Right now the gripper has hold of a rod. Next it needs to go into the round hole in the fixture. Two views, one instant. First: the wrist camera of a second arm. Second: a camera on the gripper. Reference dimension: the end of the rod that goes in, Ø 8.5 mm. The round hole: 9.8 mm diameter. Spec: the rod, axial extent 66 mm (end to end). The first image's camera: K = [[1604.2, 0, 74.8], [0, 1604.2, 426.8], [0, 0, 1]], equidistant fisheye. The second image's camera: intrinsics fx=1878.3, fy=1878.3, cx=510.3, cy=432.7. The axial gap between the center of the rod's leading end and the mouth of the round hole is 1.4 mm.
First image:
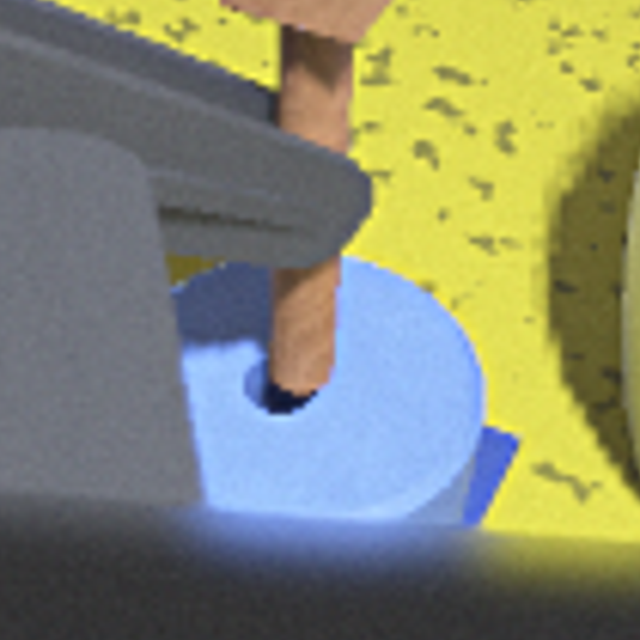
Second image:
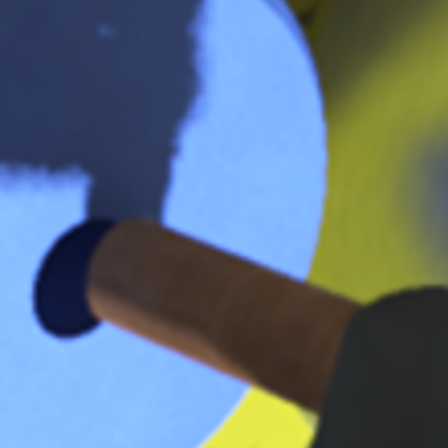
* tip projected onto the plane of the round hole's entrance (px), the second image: (116, 264)
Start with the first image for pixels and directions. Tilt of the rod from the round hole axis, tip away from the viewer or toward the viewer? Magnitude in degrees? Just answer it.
4.3° toward
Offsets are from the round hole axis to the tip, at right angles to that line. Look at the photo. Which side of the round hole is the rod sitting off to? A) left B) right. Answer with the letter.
B
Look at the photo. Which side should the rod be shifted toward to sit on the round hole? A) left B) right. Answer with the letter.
A
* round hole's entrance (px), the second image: (83, 279)
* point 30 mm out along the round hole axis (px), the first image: (286, 221)
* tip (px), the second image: (129, 271)
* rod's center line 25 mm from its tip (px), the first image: (308, 223)
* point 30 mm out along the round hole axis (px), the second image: (385, 443)
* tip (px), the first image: (301, 368)
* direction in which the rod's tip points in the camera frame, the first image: [0.06, 0.67, 0.74]
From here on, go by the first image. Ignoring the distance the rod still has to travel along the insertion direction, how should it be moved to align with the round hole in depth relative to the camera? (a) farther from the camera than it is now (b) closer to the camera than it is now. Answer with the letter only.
b
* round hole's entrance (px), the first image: (279, 385)
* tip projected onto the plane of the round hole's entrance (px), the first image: (300, 375)
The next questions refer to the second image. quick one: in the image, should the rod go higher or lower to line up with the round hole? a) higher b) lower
b
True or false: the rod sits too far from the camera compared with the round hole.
True
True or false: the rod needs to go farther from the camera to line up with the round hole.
False
